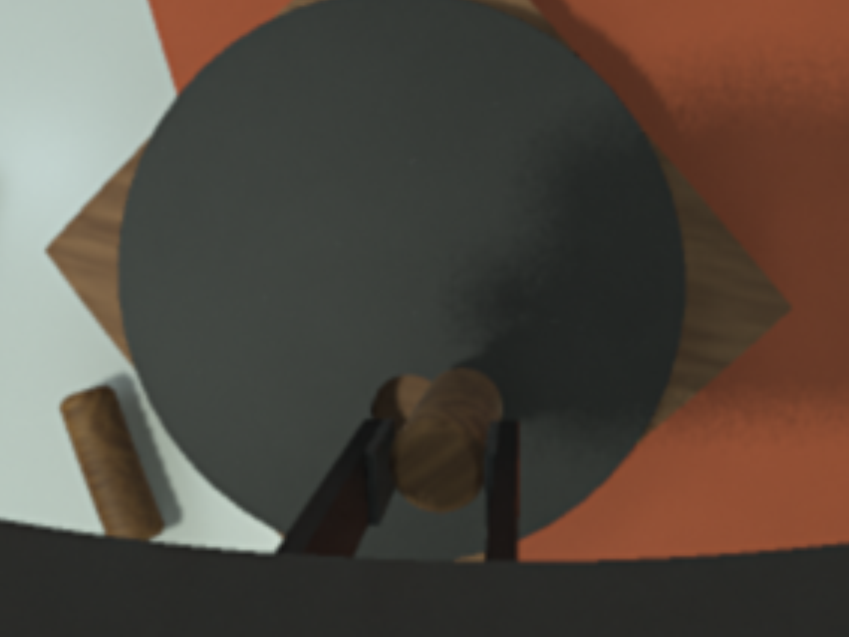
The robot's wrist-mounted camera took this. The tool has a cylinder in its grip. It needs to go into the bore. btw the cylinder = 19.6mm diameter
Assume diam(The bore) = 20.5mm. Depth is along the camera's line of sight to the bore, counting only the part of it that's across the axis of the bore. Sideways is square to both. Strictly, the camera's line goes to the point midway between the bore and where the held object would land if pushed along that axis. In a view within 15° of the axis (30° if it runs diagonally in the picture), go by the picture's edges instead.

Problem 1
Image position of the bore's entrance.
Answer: (409, 413)

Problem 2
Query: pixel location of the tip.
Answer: (463, 404)

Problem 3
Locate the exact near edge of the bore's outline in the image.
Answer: (424, 378)

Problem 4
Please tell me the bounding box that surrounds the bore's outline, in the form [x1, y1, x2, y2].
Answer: [371, 375, 448, 450]

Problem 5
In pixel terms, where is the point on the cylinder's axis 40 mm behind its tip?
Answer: (442, 454)

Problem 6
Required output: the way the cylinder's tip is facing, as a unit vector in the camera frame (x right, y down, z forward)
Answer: [0.03, -0.02, 1.00]

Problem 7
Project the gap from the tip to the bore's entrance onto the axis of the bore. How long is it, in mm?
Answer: Hard to tell at this size: about 1 to 24 mm. A closer look would settle it.

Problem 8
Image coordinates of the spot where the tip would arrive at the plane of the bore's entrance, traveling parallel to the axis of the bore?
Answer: (465, 399)

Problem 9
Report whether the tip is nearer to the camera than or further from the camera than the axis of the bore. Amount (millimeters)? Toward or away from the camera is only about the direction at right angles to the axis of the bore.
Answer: Nearer, 9.4 mm

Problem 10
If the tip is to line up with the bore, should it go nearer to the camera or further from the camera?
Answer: Further
